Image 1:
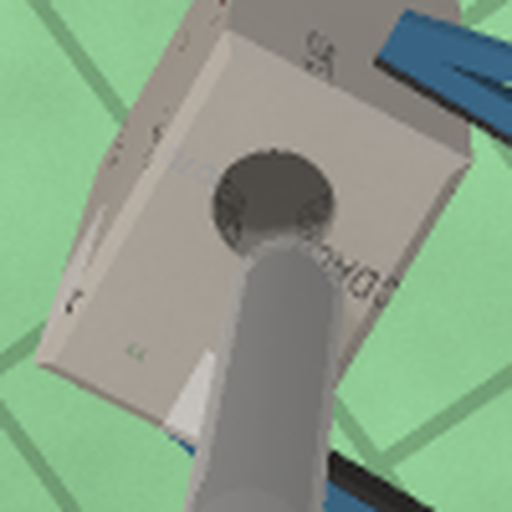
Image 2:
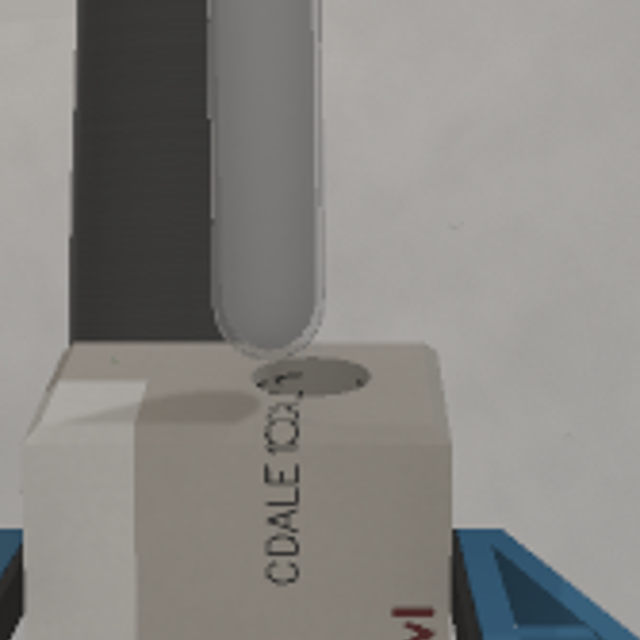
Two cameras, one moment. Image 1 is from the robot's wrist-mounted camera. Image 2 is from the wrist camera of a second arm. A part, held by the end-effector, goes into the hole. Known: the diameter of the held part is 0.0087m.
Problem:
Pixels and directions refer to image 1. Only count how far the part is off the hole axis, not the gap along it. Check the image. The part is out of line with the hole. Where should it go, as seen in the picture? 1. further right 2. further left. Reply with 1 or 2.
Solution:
2

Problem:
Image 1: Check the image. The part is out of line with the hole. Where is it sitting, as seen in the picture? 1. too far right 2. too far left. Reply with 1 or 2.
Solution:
1

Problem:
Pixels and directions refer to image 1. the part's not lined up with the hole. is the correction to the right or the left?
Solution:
to the left

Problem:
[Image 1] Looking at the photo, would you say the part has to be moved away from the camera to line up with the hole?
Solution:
No
